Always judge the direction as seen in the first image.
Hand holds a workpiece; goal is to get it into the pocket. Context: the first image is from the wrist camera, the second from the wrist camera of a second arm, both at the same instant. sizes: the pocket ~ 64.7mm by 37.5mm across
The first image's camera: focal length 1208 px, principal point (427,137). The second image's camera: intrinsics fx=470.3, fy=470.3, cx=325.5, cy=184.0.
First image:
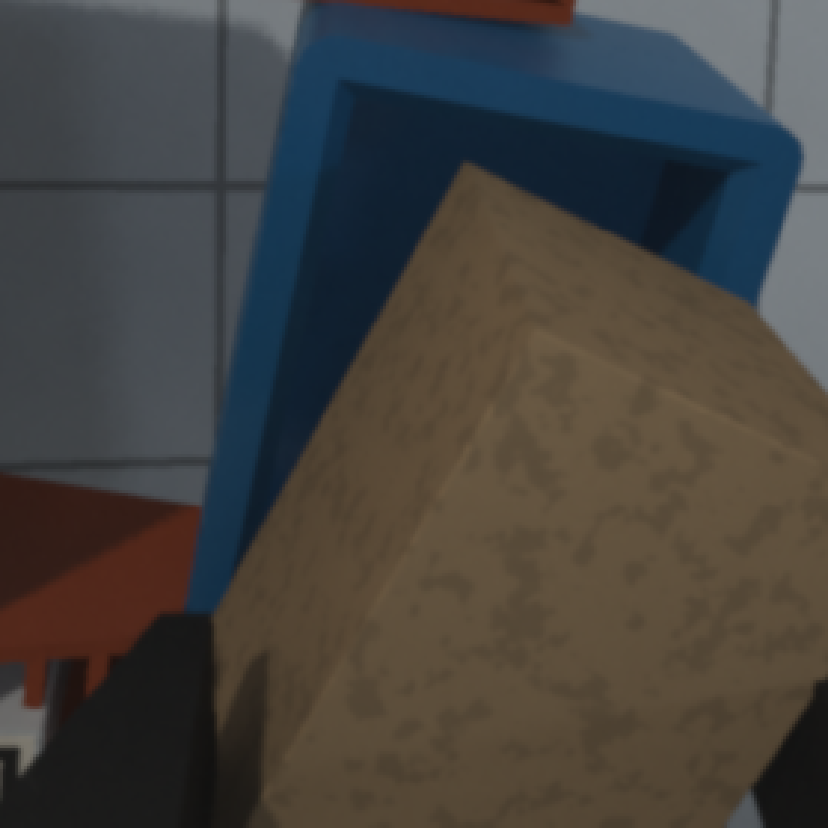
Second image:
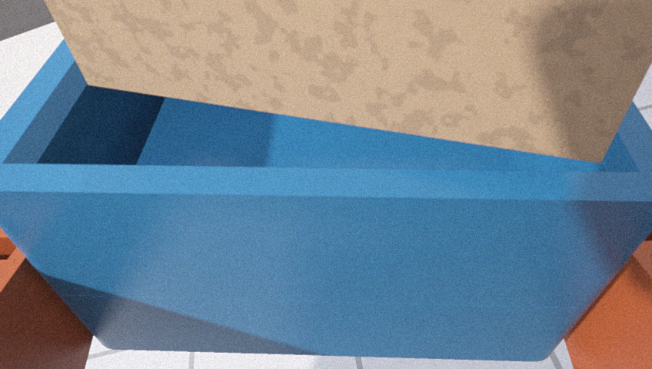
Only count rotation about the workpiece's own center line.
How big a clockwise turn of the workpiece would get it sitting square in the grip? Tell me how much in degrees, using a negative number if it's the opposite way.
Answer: -27
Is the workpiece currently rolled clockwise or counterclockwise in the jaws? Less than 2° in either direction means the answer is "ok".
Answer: Clockwise
